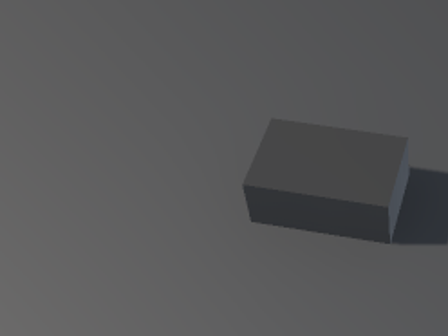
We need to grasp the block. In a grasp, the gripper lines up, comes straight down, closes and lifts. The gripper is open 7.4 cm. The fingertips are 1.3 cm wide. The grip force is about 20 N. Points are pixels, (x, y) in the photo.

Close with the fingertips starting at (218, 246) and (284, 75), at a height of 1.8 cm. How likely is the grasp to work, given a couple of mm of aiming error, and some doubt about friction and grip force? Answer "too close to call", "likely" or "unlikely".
too close to call
